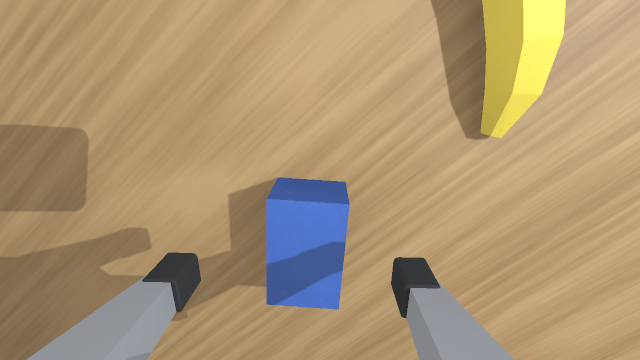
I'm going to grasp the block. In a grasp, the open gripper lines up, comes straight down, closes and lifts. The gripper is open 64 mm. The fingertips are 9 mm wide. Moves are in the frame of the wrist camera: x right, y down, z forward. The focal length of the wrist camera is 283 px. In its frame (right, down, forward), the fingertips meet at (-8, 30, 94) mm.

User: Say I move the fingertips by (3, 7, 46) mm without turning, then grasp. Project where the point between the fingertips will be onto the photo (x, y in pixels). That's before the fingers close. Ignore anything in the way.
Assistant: (308, 254)

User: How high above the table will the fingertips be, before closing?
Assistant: 8 mm

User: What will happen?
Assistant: It's held firmly, and lifts cleanly.

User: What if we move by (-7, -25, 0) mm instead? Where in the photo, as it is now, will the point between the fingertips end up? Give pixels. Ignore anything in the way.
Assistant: (273, 194)

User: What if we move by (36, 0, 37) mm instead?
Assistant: (379, 244)

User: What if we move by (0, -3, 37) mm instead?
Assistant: (302, 236)

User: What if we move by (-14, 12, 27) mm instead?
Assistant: (268, 278)

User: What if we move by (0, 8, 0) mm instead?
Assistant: (295, 292)

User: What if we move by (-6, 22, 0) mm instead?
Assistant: (277, 335)
